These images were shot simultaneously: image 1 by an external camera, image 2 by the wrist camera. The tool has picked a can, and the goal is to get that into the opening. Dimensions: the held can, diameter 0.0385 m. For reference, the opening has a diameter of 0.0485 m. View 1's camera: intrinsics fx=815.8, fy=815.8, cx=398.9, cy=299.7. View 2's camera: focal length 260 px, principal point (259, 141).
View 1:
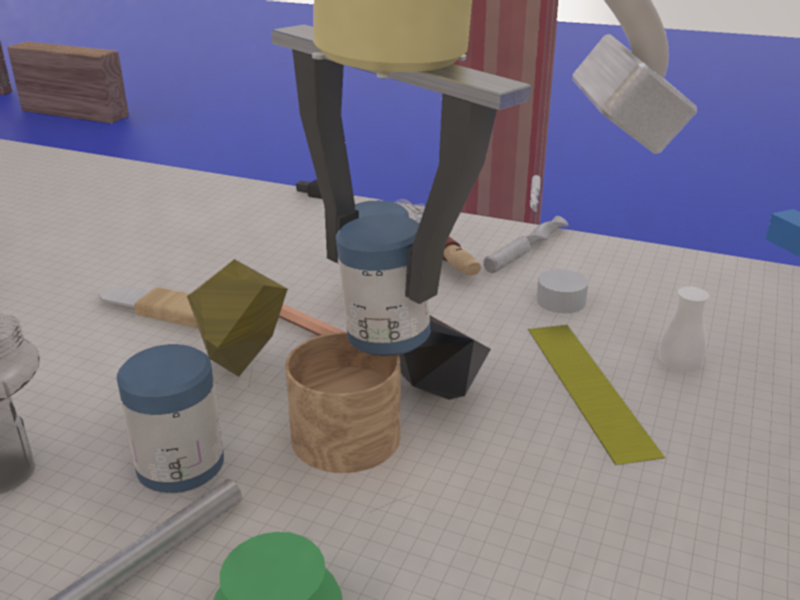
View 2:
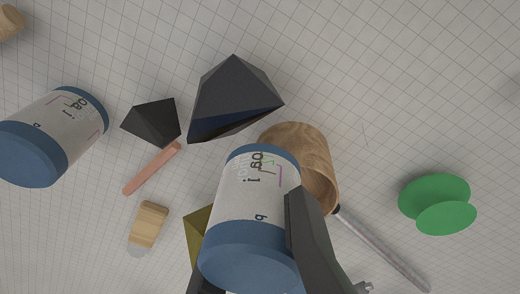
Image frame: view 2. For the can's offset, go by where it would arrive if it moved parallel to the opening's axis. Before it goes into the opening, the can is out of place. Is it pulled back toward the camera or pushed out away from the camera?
Pulled back
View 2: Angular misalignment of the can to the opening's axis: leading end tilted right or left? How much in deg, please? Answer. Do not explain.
right, 1.8°
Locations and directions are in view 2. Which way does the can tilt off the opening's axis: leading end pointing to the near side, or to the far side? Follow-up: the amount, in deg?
near side, 3.8°
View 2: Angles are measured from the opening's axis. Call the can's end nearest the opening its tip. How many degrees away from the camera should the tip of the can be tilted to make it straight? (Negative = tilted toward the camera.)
3.8°
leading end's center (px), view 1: (389, 336)
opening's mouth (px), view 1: (342, 361)
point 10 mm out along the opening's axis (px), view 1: (341, 342)
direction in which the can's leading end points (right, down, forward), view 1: [0.07, 0.88, 0.46]
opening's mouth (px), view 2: (292, 198)
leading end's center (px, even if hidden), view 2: (262, 169)
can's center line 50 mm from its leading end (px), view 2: (250, 265)
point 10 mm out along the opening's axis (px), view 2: (293, 212)
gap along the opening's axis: 1.4 mm
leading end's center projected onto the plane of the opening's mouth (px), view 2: (263, 167)
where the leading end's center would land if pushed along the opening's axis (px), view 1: (389, 338)
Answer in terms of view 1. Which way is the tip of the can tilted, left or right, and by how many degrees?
Right, 3.9 degrees
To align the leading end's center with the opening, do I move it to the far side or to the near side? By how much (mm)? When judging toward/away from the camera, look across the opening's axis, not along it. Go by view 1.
near side, 18.2 mm
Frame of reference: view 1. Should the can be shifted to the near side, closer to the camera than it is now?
Yes
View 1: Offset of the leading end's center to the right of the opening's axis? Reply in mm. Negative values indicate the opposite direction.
21.5
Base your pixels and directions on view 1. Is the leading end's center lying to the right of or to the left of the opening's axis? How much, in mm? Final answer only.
right, 21.5 mm
